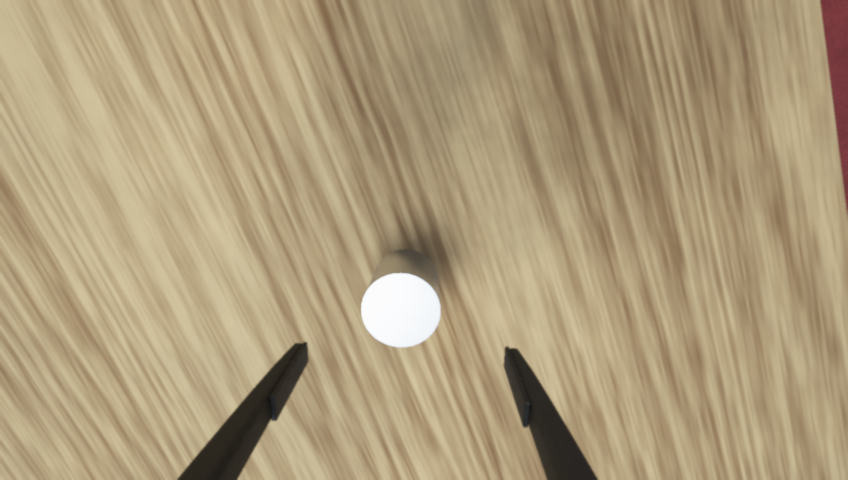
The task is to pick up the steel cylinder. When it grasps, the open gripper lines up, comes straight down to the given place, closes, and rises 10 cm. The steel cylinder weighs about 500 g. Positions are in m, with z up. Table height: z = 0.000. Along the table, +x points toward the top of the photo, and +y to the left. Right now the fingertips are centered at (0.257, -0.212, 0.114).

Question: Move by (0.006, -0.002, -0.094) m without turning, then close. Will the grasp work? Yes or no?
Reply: No

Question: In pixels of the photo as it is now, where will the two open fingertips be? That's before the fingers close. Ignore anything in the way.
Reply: (356, 262) and (480, 265)

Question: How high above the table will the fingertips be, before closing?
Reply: 0.020 m

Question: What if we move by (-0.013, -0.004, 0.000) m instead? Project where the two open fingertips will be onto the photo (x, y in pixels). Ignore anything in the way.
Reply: (321, 383) and (513, 388)

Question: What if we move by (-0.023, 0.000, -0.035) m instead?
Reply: (332, 357) and (488, 361)
